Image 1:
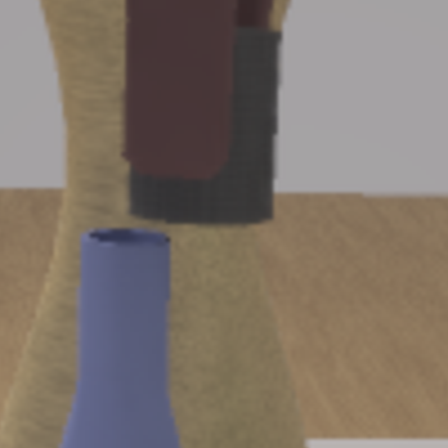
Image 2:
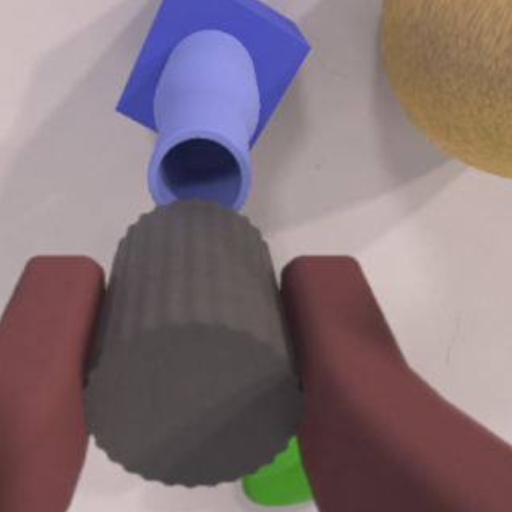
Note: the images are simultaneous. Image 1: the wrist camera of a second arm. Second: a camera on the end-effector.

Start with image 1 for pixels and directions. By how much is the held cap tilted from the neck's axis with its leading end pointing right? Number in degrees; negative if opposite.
-0.7
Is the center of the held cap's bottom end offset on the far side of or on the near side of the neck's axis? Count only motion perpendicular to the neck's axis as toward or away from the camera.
Near side
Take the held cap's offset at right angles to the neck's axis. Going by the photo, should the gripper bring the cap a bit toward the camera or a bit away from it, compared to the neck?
A bit away from the camera, 2.6 mm.
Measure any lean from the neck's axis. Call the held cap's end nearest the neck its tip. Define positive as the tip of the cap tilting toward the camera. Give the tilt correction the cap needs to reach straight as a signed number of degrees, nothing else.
-2.5
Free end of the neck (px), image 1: [125, 236]
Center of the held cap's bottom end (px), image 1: [200, 215]
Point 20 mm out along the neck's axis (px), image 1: [129, 75]
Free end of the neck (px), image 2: [199, 180]
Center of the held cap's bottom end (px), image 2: [192, 274]
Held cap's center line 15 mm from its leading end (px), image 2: [192, 355]
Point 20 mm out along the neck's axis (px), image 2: [189, 271]
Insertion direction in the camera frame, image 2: [0.05, -0.57, 0.82]
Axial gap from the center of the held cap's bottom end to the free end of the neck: 0.0034 m
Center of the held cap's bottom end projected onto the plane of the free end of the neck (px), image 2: [194, 259]
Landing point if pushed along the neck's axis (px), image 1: [199, 242]
